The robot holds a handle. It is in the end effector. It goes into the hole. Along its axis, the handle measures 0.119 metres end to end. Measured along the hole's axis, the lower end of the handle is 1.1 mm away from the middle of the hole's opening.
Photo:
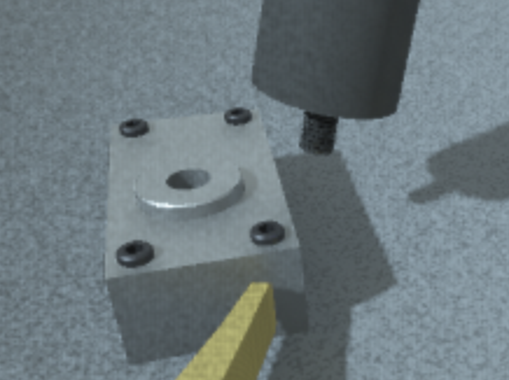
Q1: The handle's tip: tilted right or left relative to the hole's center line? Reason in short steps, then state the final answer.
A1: Tip at (315, 148)
20 mm back along its center line: (330, 64)
If it were straight, that would be at (307, 65)
The difference has a component of 23.7 px right
At about 4.68 px/mm, that's 23.7 / 4.68 = 5.1 mm
Its top leans asin(5.1 / 20) = 15° that way, so its tip points left
Final answer: left

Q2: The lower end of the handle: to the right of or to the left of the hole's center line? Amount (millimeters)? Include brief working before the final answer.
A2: Tip at (315, 148), hole at (188, 179)
Gap along the axis ≈ 1.1 mm
Pushed straight in, it lands at (316, 153)
Its miss has a component of 129.6 px right
Scale that way ≈ 4.67 px/mm
Offset = 129.6 / 4.67 = 27.8 mm
Final answer: right, 27.8 mm

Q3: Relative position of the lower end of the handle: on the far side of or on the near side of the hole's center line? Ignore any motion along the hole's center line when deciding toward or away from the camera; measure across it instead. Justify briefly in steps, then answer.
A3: Tip at (315, 148), hole at (188, 179)
Gap along the axis ≈ 1.1 mm
Pushed straight in, it lands at (316, 153)
Its miss has a component of 12.2 px to the far side
Scale that way ≈ 2.1 px/mm
Offset = 12.2 / 2.1 = 5.8 mm
Final answer: far side

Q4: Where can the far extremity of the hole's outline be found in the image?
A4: (188, 169)

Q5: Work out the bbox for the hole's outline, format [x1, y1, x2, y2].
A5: [165, 168, 211, 190]

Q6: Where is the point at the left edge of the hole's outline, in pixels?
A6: (165, 181)
